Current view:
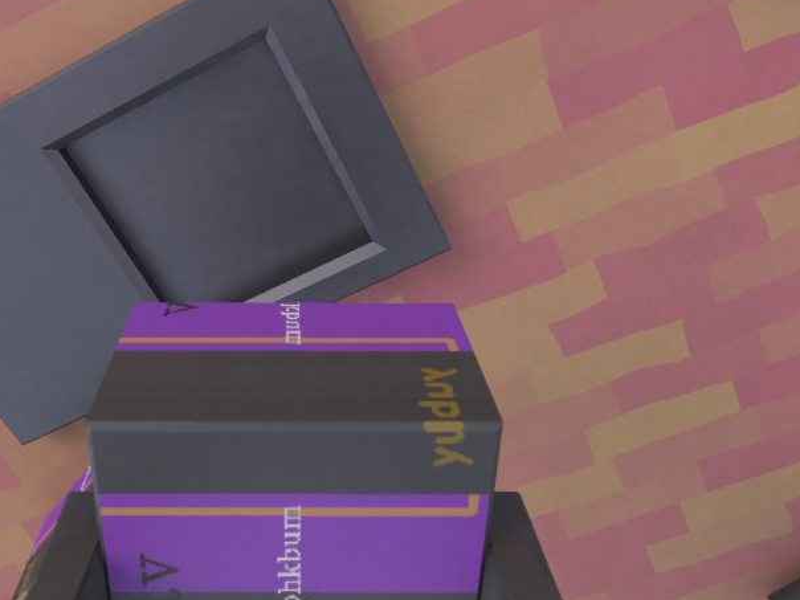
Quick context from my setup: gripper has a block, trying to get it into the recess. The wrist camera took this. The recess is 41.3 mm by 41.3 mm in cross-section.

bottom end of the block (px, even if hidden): x=294, y=430
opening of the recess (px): x=218, y=200
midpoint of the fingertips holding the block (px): x=294, y=520
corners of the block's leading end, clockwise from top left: x=141, y=304, x=446, y=305, x=426, y=539, x=162, y=538
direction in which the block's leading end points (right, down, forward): [0.00, -0.37, 0.93]
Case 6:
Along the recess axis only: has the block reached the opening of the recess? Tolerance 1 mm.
no
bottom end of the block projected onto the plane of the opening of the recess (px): x=294, y=292
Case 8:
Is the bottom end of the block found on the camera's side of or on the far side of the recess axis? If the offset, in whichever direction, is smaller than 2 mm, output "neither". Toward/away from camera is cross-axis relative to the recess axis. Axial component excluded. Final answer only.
far side
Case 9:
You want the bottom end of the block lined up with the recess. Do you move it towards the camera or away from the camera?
towards
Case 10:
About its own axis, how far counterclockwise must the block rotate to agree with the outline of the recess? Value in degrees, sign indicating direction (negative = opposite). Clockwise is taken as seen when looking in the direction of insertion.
28
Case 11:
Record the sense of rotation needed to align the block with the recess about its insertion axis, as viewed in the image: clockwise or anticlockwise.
anticlockwise
